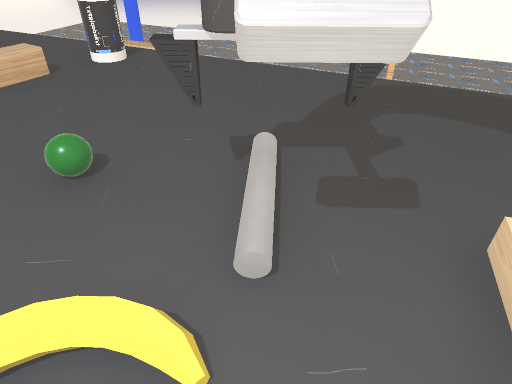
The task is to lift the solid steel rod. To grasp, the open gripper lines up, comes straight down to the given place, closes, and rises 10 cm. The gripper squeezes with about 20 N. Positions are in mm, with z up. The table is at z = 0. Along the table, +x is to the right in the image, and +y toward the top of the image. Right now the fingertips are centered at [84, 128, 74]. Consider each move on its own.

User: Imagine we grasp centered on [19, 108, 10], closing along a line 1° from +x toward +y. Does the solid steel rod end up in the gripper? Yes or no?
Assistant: No

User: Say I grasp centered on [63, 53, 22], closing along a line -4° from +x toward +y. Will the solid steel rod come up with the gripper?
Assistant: No.

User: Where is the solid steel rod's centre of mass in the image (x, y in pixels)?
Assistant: [260, 190]

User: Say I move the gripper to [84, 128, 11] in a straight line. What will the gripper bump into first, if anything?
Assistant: Nothing

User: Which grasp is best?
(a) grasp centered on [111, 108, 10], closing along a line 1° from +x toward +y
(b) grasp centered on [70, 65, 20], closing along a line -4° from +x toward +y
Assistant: (a)

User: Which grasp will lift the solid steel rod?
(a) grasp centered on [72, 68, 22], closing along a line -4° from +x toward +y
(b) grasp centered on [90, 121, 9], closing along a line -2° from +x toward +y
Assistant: (b)
